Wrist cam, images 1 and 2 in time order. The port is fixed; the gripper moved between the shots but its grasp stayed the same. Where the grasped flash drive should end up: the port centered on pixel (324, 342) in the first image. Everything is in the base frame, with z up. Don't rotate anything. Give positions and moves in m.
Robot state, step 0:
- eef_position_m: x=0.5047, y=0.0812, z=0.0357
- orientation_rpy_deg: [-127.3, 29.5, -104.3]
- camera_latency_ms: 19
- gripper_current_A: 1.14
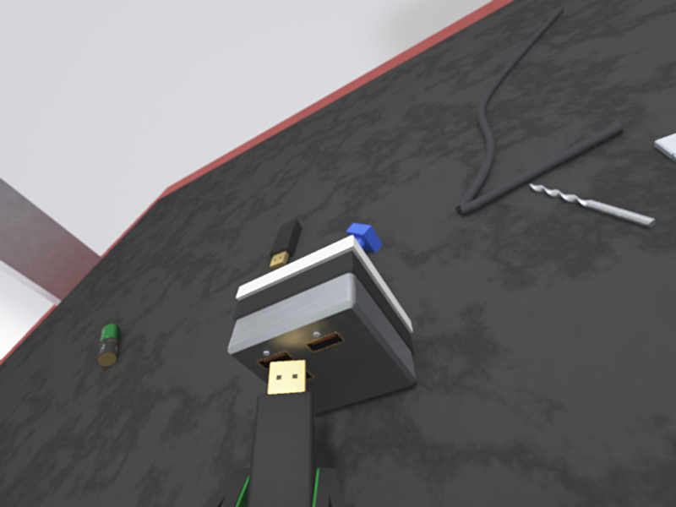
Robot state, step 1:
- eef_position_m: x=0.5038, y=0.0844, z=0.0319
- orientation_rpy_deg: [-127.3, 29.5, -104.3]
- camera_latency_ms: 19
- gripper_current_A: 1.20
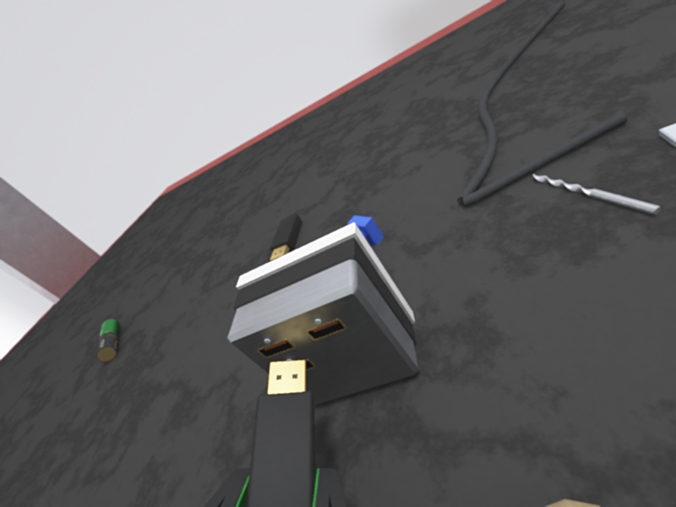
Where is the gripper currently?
x=0.5038, y=0.0844, z=0.0319
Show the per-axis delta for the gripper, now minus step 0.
x=-0.0009, y=0.0032, z=-0.0038
